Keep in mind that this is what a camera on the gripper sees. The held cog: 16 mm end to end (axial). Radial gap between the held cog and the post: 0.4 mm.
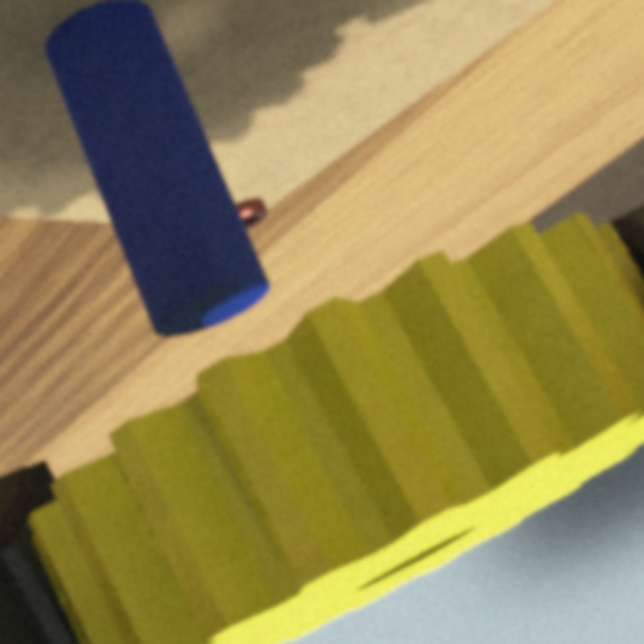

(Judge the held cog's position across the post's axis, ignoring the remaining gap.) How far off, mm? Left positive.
-6.3 mm
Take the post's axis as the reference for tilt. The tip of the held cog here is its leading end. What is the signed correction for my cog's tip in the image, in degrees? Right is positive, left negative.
4°
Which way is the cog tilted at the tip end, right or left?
Left
